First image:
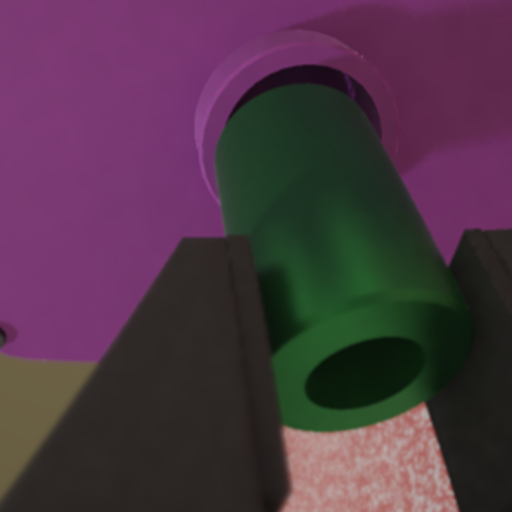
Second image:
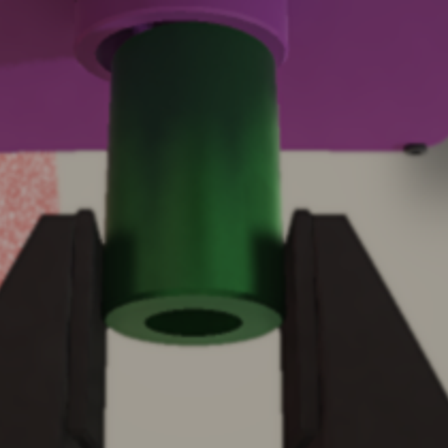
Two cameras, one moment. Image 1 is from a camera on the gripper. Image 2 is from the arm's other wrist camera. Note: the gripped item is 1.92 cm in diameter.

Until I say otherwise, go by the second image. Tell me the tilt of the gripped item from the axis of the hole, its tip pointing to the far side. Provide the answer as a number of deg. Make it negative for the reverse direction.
+11
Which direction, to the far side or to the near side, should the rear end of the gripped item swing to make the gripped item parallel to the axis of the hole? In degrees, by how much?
Far side, 11 degrees
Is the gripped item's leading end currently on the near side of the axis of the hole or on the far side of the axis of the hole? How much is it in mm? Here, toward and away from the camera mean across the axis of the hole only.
Near side, 0.6 mm
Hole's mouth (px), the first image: [303, 146]
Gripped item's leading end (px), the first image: [295, 156]
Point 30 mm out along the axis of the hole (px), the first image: [392, 295]
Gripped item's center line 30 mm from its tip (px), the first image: [363, 368]
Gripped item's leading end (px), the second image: [193, 70]
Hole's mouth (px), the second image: [180, 56]
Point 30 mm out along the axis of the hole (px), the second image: [180, 309]
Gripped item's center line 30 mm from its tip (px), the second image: [193, 316]
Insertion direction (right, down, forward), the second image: [0.00, -0.99, 0.14]
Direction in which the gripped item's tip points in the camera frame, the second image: [0.00, -0.95, 0.32]
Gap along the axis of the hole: 2.0 mm
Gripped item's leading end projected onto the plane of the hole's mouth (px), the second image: [193, 54]
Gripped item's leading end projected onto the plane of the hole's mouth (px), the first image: [291, 150]
